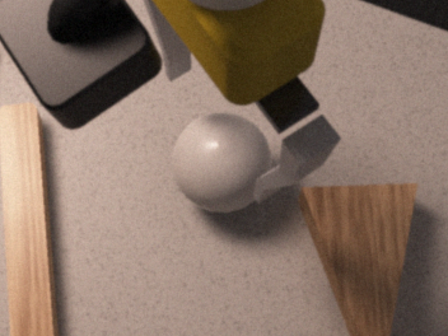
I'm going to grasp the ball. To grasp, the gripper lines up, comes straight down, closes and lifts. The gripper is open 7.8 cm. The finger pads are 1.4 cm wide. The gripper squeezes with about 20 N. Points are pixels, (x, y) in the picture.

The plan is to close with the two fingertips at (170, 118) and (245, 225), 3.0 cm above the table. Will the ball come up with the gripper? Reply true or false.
true
